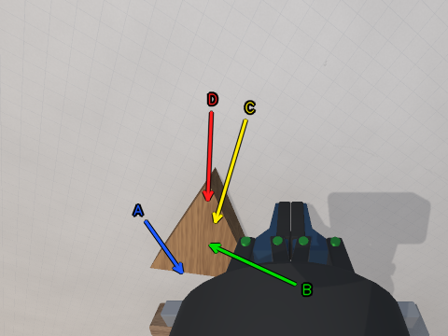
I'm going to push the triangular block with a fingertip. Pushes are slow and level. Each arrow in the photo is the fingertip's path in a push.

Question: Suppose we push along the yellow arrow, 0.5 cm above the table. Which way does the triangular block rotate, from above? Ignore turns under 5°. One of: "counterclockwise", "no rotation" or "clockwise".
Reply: counterclockwise
